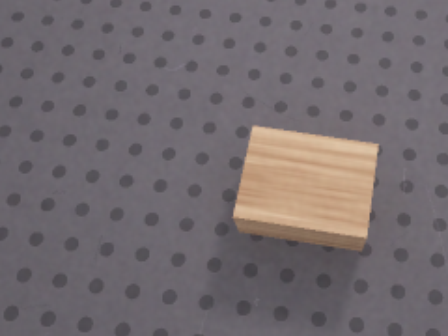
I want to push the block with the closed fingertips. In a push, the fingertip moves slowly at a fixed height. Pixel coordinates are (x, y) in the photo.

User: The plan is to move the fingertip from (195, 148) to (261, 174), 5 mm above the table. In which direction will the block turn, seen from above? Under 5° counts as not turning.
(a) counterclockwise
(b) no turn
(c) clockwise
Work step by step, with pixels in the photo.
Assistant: In the photo, it goes mostly right.
The center of mass is at (307, 188).
The push's line passes through the center of mass.
Pushing right, through the center of mass, slides it with almost no turn.
Answer: b
